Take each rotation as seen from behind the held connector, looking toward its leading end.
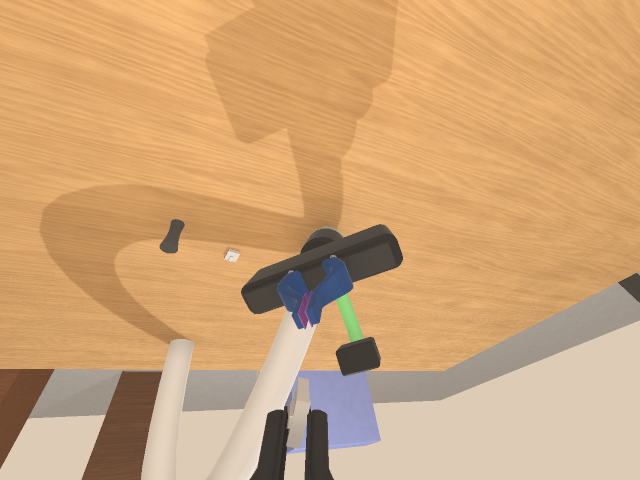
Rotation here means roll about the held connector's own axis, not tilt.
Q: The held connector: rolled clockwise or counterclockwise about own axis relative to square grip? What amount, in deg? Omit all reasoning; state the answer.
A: Clockwise, 12.8°
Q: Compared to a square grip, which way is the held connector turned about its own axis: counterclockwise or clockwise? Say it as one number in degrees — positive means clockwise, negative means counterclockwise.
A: 12.8
